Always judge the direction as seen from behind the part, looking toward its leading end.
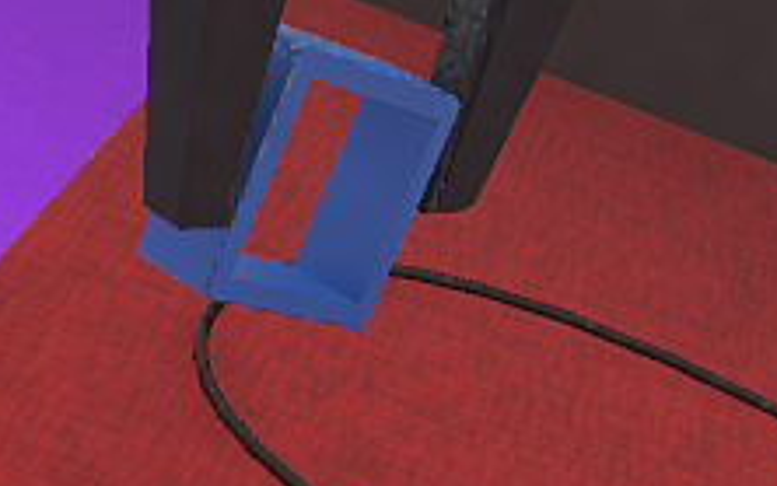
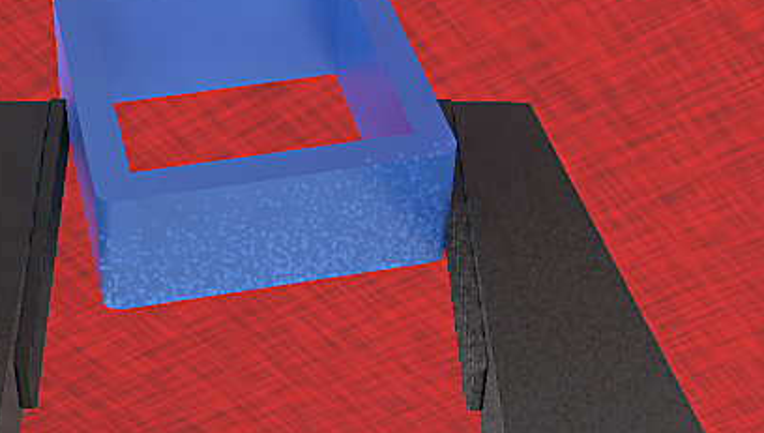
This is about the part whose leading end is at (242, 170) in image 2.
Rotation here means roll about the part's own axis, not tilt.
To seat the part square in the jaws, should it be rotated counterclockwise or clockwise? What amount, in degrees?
13° clockwise

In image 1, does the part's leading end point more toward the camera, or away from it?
toward

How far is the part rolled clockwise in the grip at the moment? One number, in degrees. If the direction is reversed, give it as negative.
-13
